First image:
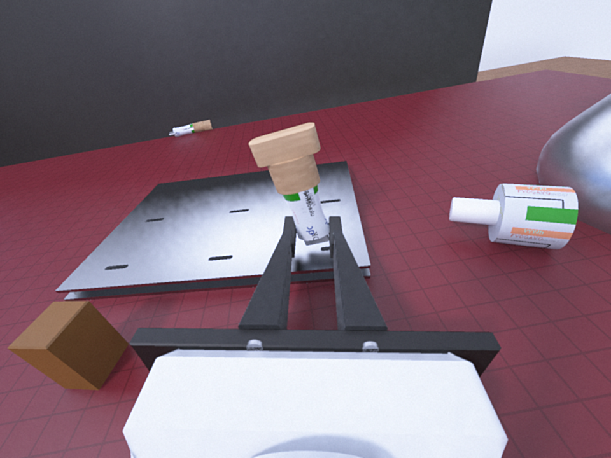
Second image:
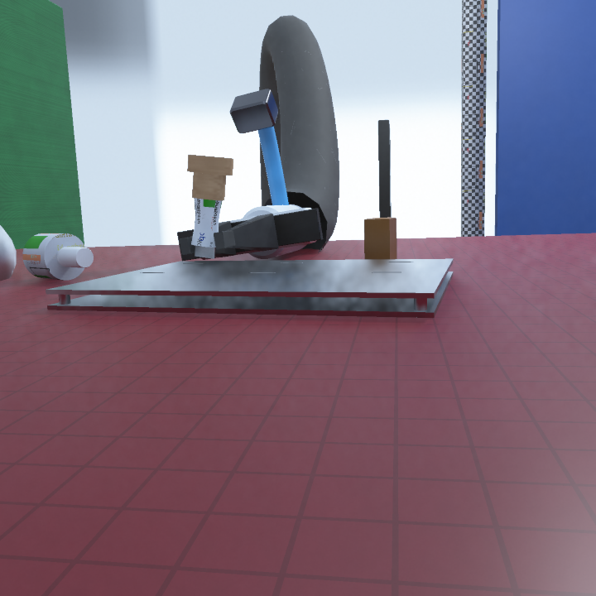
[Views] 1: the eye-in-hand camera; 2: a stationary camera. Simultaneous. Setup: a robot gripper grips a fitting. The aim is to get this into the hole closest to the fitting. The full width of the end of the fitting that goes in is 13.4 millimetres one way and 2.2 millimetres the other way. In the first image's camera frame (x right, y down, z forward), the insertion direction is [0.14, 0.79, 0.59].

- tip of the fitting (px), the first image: x=317, y=242
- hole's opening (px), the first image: x=333, y=247
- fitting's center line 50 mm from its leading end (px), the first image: x=289, y=157
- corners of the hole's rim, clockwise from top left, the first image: x=320, y=247, x=347, y=244, x=347, y=248, x=320, y=251
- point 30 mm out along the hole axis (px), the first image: x=328, y=200
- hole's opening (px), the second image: x=193, y=263
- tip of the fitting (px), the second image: x=204, y=257
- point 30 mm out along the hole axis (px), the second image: x=190, y=214
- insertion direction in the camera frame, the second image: [0.04, 0.99, 0.16]
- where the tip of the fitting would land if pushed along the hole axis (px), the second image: x=204, y=263
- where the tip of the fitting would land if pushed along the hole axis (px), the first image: x=318, y=247

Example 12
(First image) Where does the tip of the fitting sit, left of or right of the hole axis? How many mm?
left, 8 mm

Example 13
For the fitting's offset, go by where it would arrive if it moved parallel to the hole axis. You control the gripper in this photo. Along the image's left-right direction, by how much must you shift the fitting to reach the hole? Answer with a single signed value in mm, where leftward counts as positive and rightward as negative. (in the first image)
-8 mm

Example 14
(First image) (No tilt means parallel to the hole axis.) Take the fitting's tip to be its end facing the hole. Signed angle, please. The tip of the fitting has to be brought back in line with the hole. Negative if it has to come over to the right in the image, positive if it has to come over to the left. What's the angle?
7.8°

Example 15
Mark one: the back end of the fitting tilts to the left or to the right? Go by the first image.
left

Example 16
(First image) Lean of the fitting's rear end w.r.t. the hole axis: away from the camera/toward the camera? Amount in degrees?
away, 0.2 degrees

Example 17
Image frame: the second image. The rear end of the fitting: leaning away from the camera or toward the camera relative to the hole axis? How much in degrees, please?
toward, 3.4 degrees

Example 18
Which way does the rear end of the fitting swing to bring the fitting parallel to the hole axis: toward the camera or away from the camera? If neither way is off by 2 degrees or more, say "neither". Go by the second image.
away
